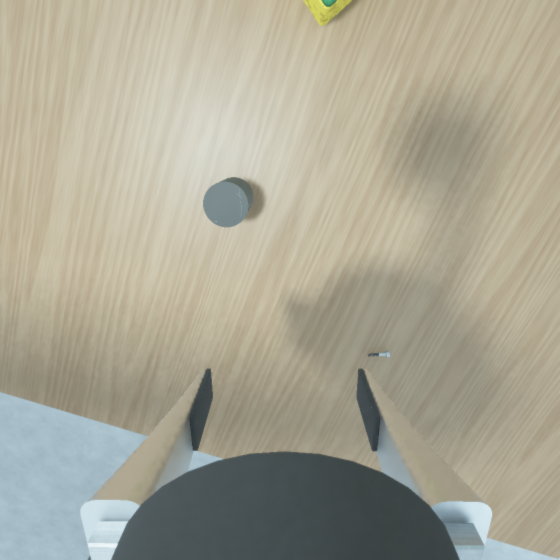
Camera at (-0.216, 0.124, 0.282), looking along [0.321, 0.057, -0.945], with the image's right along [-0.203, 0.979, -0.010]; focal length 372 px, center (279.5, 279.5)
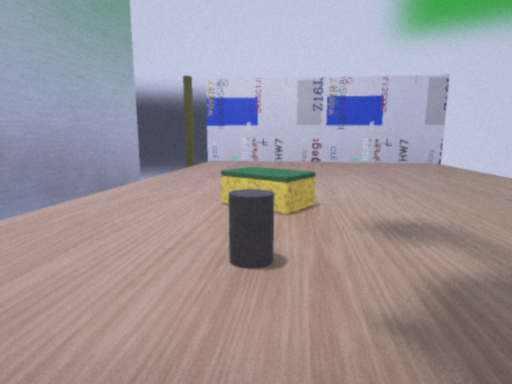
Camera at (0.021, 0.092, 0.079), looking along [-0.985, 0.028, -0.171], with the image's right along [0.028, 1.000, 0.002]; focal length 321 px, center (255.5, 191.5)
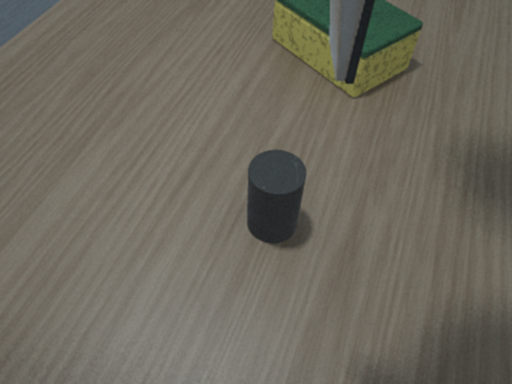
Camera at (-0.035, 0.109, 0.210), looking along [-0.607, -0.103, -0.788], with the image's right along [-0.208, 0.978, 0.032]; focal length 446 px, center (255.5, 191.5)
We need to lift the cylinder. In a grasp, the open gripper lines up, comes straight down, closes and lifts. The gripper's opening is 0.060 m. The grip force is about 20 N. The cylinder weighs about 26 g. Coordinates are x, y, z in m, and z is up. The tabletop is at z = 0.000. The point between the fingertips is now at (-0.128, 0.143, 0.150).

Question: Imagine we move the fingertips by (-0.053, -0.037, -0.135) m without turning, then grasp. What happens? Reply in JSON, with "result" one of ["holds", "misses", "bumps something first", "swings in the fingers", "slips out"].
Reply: {"result": "holds"}

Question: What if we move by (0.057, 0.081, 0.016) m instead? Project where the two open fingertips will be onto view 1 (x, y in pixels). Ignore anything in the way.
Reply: (371, 547) and (509, 547)

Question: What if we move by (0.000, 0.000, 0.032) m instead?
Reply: (195, 438) and (374, 438)

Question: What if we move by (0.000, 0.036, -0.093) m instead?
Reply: (292, 309) and (383, 309)

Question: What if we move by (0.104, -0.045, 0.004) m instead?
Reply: (87, 549) and (210, 550)

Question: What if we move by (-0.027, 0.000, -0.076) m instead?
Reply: (242, 267) and (345, 267)

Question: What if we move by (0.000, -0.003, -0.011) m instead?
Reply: (210, 367) and (346, 367)
